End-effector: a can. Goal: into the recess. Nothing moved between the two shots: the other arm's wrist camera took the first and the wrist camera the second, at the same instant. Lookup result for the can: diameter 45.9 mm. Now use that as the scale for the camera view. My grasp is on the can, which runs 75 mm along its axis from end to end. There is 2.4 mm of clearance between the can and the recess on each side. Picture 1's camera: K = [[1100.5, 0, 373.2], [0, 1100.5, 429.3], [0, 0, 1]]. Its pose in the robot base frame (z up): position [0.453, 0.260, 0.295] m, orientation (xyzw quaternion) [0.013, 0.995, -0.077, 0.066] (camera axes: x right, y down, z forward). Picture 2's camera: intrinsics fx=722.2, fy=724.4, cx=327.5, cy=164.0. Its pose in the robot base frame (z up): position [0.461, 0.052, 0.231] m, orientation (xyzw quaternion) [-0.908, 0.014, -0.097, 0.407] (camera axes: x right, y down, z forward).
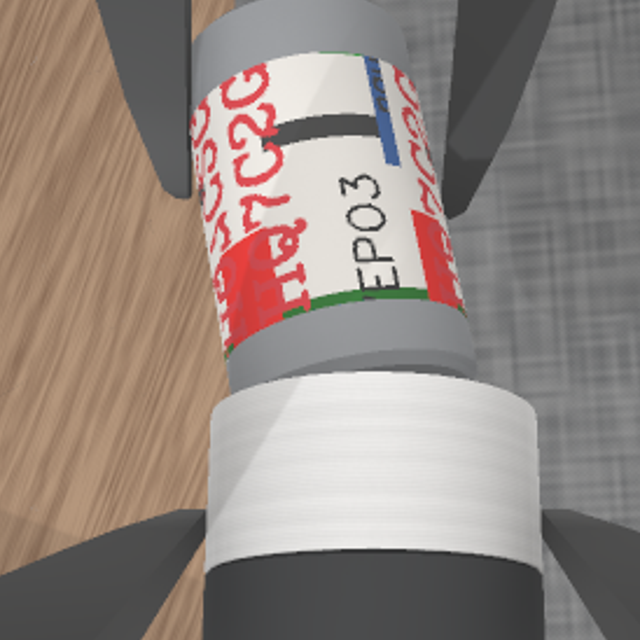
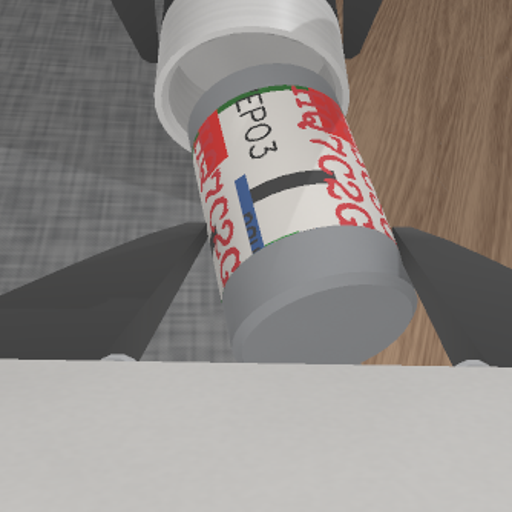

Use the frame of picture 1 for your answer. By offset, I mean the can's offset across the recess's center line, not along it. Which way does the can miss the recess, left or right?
left
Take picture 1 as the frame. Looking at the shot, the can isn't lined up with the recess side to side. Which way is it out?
Left
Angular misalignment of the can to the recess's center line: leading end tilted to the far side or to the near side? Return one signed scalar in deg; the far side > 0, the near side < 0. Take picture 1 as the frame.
0
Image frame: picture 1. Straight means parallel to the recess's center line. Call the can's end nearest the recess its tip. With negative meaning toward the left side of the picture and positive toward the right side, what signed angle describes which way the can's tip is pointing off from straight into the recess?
+11°
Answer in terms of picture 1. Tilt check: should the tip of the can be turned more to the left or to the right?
left
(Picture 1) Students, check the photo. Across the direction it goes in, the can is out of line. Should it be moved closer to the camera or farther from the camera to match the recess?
Closer
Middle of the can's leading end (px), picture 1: (358, 405)
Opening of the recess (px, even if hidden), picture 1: (373, 422)
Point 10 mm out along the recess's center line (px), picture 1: (373, 370)
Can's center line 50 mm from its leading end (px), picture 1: (313, 166)
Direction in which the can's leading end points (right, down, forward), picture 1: [0.18, 0.95, -0.26]
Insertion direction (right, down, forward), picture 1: [0.00, 0.96, -0.27]
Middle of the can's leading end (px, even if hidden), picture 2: (263, 118)
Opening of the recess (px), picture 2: (253, 104)
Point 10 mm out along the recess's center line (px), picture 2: (254, 127)
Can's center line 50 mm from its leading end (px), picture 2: (303, 251)
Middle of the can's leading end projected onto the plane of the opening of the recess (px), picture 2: (262, 109)
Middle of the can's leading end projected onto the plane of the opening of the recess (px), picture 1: (358, 426)
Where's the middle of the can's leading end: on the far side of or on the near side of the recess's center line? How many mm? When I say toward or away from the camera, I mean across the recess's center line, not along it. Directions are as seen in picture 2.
Far side, 2.2 mm
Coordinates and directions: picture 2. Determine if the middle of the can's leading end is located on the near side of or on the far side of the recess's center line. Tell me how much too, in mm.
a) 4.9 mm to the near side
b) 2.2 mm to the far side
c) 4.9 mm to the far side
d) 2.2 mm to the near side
b
